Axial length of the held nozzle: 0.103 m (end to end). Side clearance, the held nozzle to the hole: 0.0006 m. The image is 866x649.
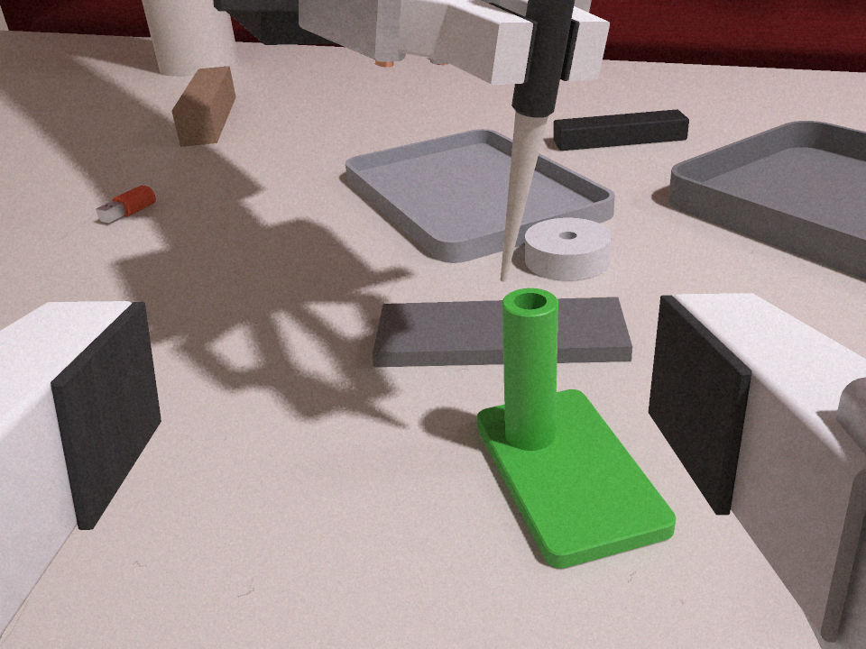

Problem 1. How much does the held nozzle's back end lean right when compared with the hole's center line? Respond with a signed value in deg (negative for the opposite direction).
10
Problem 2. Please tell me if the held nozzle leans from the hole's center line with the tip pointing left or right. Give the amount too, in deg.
10° left
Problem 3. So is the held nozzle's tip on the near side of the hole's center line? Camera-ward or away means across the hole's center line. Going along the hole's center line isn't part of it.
yes
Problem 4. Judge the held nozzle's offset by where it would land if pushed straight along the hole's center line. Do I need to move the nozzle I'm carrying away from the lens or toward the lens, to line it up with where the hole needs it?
I need to move it away from the lens.
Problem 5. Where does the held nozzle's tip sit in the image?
(503, 280)
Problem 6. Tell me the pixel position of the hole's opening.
(530, 301)
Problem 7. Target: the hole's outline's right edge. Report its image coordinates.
(546, 300)
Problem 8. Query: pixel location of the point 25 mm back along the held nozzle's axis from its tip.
(518, 193)
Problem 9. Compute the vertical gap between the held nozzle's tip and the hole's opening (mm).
9.3
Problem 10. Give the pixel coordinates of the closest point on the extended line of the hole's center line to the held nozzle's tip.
(530, 271)
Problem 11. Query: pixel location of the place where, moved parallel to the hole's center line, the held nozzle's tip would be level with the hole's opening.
(503, 310)
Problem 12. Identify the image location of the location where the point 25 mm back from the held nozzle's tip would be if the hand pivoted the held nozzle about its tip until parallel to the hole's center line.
(501, 192)
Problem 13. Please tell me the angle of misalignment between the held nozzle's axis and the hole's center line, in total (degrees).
10
